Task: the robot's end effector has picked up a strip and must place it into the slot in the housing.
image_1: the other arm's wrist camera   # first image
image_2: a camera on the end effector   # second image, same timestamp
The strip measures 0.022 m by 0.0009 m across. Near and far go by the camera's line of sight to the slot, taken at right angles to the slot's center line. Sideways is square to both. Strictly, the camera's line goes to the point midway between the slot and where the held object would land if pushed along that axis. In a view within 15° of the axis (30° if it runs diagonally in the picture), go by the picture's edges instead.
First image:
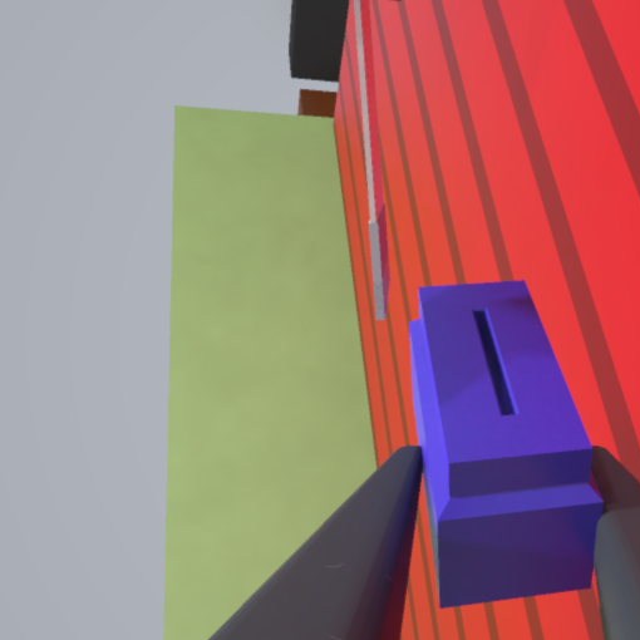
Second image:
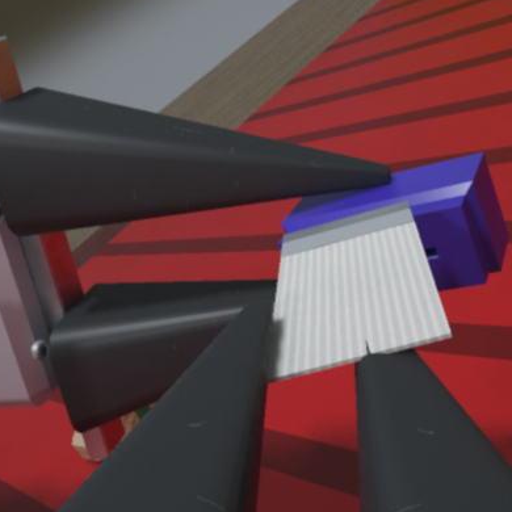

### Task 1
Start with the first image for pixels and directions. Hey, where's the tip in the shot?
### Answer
[383, 297]
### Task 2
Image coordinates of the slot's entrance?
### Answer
[493, 356]
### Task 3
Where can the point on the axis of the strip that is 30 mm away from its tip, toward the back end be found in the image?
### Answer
[364, 23]
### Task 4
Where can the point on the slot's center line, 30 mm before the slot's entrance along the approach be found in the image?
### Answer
[499, 120]
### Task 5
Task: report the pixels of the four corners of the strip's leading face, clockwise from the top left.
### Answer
[383, 280], [390, 279], [384, 319], [376, 320]
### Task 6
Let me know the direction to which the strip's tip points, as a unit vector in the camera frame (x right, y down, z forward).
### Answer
[0.03, 0.96, 0.27]
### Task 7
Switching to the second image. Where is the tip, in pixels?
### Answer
[345, 220]
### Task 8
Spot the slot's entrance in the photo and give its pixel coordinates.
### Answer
[377, 263]
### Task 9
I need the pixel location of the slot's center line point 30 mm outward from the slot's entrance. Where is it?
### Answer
[329, 354]
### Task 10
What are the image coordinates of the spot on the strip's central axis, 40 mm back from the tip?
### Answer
[354, 329]
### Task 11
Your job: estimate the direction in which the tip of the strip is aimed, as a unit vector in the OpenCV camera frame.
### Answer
[0.02, -0.31, 0.95]
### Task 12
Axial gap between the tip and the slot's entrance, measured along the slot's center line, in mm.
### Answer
9.1 mm
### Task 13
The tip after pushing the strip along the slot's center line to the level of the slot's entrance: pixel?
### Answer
[359, 199]
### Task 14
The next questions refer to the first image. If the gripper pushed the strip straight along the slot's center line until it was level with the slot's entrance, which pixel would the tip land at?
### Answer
[388, 360]
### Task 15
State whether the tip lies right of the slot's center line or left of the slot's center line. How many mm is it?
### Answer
left, 13.1 mm
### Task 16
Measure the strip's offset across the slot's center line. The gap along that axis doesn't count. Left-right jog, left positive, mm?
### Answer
-13.1 mm
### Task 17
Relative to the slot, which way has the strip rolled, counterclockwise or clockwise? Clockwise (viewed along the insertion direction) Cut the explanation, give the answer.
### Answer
clockwise
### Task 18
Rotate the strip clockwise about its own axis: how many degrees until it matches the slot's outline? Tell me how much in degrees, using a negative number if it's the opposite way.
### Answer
-3
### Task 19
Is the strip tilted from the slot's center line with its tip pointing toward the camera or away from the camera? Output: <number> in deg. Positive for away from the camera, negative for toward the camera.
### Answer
-19
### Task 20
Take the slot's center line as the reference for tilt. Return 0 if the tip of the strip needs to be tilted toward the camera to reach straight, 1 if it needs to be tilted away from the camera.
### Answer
1
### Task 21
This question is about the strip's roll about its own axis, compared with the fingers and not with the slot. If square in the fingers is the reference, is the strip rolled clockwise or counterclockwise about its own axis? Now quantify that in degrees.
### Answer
counterclockwise, 18°
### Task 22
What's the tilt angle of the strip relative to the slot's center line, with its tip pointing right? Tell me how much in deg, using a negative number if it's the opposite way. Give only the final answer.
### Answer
2
